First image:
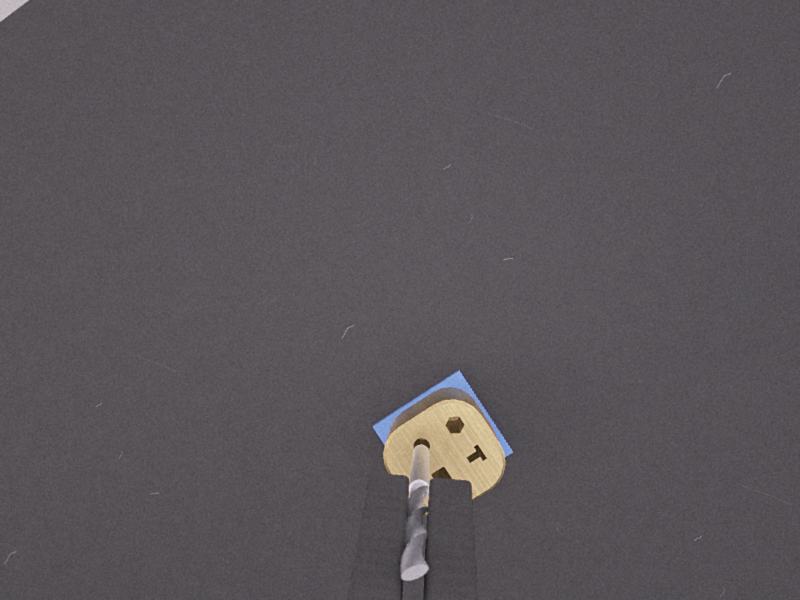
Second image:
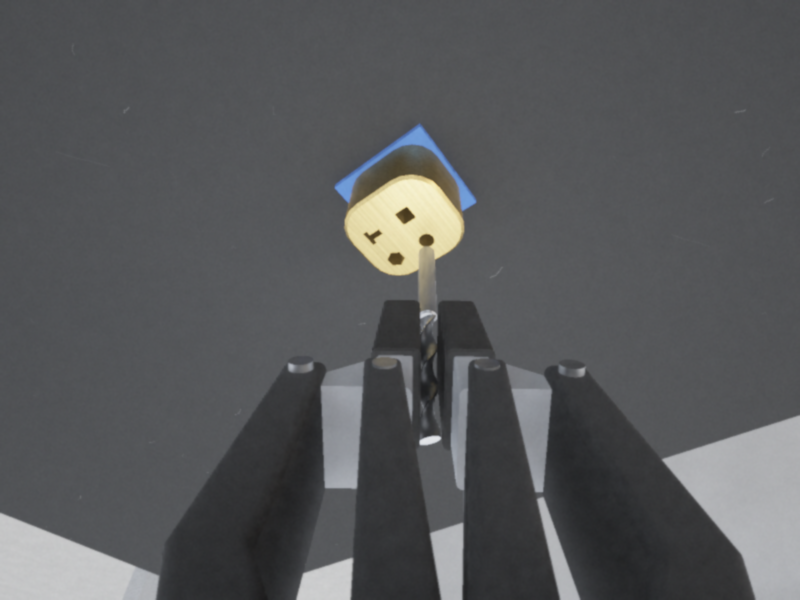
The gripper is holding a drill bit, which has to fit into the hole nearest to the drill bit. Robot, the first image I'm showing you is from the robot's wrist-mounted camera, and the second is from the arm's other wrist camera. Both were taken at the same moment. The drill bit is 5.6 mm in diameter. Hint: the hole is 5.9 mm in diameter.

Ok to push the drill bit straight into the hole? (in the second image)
Yes. It's lined up and straight, so push it straight in.
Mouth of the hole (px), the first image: [421, 446]
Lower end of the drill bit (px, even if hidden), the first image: [421, 452]
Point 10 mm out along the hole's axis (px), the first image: [421, 454]
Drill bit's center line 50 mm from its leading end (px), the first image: [417, 514]
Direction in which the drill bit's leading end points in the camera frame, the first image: [0.07, -0.01, 1.00]
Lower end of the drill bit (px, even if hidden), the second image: [426, 252]
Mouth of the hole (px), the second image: [426, 240]
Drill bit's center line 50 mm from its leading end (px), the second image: [428, 356]
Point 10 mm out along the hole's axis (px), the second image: [426, 256]
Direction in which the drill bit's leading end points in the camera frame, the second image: [0.02, -0.64, 0.77]
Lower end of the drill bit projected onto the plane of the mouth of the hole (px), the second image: [426, 240]
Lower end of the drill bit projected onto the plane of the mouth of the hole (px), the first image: [421, 446]
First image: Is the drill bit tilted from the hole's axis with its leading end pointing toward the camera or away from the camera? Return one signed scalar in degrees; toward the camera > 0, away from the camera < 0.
+0.1
